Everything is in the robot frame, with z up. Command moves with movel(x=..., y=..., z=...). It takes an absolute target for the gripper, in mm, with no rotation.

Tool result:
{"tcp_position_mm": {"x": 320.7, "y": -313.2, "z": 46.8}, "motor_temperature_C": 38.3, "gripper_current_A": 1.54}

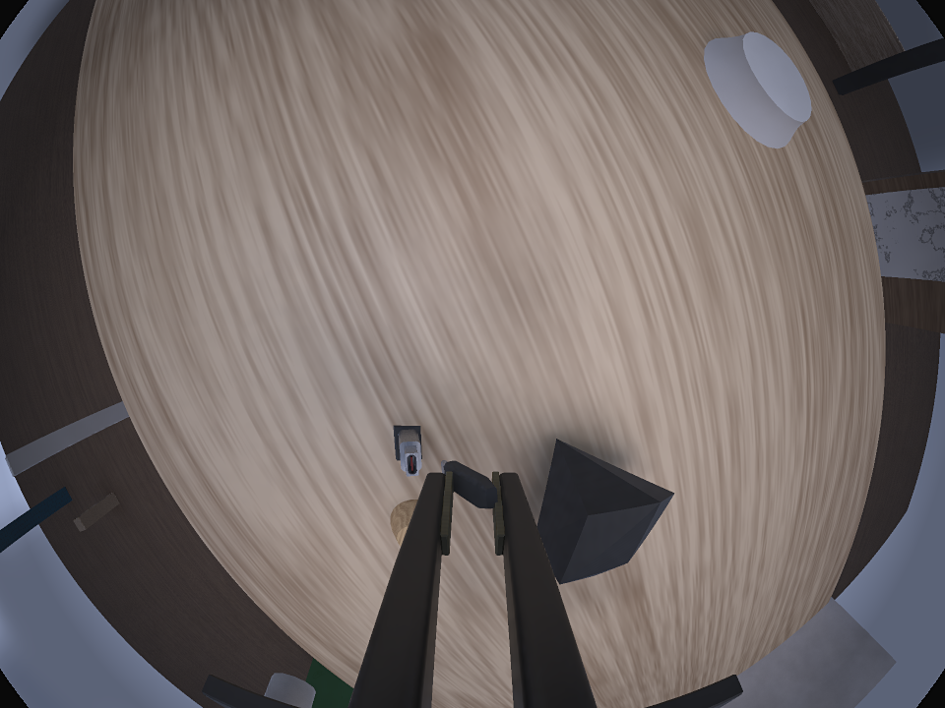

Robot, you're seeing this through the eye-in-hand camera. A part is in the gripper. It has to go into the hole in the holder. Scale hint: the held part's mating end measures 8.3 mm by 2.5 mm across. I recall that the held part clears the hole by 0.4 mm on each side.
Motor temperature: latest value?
38.3 C

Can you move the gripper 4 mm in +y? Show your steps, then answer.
Now at {"x": 320.7, "y": -313.2, "z": 46.8}
Move by {"x": 0.0, "y": 4.0, "z": 0.0}
x: 320.7 + 0.0 = 320.7
y: -313.2 + 4.0 = -309.2
z: 46.8 + 0.0 = 46.8
=> movel(x=320.7, y=-309.2, z=46.8)
